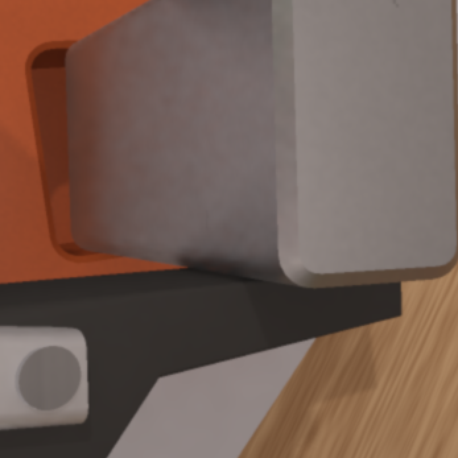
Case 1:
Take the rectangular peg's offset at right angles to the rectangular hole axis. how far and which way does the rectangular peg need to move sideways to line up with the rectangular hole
1.1 mm left
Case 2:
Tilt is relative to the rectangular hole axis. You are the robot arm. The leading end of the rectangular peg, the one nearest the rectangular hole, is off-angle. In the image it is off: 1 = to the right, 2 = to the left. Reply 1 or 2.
1
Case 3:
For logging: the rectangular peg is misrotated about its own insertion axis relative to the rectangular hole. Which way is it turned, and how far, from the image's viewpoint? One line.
clockwise 6 degrees
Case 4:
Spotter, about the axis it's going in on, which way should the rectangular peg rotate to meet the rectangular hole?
Counterclockwise
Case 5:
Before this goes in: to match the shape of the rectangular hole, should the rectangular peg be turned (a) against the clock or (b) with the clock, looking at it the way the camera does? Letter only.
a
